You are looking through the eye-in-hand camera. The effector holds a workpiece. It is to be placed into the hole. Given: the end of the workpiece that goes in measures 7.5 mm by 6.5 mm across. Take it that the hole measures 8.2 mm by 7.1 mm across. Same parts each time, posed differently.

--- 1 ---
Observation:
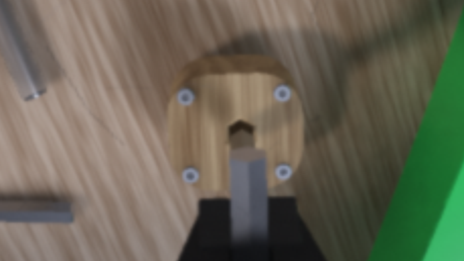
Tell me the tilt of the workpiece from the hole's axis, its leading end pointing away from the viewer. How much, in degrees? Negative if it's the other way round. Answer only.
0

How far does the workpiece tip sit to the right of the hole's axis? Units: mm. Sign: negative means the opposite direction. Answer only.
0.1

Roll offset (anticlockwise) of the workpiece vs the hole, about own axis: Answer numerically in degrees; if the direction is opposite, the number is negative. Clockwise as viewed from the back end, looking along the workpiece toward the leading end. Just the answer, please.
0
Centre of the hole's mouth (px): [240, 133]
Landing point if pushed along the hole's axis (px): [241, 133]
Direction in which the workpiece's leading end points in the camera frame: [-0.02, -0.46, 0.89]

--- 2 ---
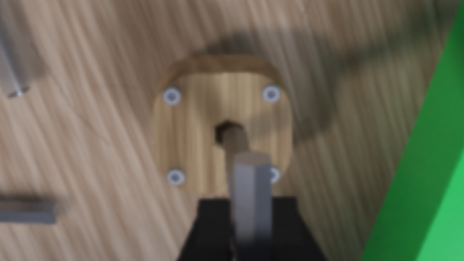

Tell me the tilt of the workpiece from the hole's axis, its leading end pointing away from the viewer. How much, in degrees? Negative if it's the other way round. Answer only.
-2

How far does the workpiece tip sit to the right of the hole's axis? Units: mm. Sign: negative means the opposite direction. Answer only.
1.8

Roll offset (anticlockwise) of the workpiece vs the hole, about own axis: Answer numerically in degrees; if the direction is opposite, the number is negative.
0
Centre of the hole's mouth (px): [228, 135]
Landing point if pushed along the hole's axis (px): [234, 136]
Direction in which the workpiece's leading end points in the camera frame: [-0.05, -0.48, 0.88]

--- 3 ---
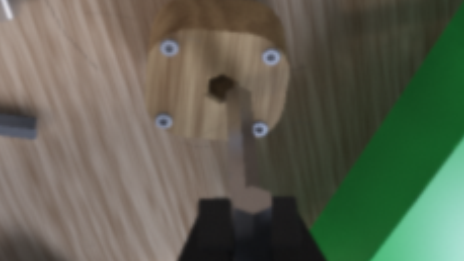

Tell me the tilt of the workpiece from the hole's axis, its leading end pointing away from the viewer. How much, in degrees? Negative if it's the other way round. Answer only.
1

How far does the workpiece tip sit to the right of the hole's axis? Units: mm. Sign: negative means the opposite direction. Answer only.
4.3

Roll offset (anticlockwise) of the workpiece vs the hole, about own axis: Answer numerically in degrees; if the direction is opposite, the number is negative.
7
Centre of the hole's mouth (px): [221, 88]
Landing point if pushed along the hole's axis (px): [238, 90]
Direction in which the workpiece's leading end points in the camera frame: [-0.03, -0.67, 0.74]

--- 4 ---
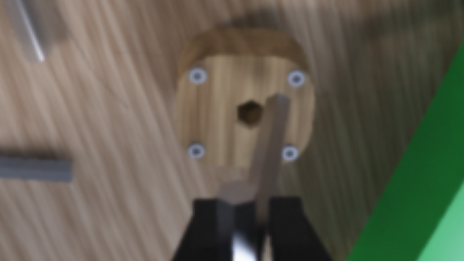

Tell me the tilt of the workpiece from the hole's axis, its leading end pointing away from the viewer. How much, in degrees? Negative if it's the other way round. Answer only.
-3

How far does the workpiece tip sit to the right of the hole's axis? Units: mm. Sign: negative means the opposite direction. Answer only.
7.7

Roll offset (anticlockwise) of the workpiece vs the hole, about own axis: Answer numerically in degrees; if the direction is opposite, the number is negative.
3
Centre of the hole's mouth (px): [250, 114]
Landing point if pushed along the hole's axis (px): [277, 93]
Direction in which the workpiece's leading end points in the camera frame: [0.15, -0.64, 0.75]

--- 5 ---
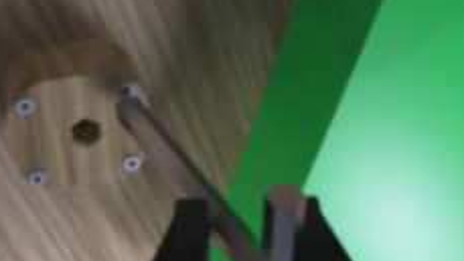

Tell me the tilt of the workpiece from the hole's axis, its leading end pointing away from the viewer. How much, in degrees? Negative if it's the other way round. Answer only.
-5

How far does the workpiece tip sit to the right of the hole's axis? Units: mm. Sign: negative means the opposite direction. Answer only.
11.8

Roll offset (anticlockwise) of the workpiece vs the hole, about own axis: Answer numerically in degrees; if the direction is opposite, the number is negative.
0
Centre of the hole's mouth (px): [85, 132]
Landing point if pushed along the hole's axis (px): [123, 99]
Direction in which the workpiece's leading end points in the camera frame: [-0.50, -0.61, 0.61]
